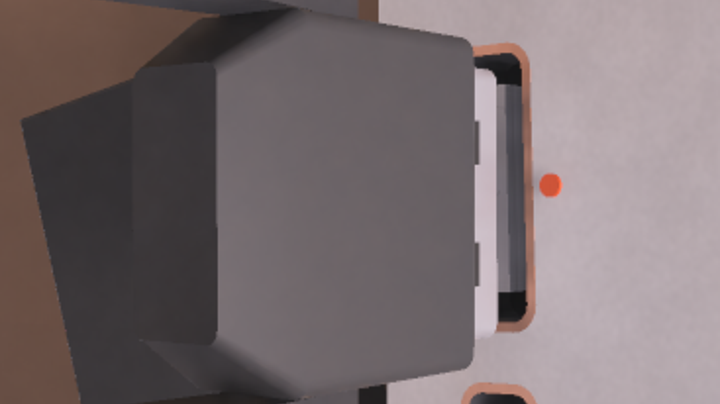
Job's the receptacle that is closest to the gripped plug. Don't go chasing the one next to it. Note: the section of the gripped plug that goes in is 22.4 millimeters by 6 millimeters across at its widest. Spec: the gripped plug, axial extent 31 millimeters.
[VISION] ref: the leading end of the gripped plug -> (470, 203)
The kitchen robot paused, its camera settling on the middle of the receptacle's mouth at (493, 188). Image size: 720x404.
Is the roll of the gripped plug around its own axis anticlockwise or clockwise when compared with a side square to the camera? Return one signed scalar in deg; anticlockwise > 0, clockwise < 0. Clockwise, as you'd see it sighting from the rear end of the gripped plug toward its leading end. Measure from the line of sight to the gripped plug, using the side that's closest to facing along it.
0
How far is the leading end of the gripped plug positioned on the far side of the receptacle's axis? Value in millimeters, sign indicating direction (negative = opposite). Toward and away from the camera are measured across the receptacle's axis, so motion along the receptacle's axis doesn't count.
0.3
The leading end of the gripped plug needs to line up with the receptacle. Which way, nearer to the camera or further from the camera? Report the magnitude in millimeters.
Nearer, 0.3 mm
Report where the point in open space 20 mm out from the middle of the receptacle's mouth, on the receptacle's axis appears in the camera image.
(327, 185)
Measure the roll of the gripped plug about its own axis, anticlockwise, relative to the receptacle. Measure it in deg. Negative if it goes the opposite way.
-2
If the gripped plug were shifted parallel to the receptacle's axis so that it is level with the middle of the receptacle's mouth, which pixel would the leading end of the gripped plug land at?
(490, 203)
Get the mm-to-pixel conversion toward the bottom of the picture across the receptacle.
11.6
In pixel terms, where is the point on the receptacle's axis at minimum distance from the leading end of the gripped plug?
(473, 187)
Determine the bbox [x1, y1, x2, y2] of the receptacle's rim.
[461, 52, 527, 322]
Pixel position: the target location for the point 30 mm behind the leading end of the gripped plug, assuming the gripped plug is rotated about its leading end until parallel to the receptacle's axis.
(181, 203)
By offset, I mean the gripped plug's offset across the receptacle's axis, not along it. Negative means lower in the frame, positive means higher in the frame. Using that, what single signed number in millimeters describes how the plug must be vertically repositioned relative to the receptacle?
+1.3 mm
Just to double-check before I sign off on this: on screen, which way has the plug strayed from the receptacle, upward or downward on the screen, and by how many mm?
Downward, 1.3 mm
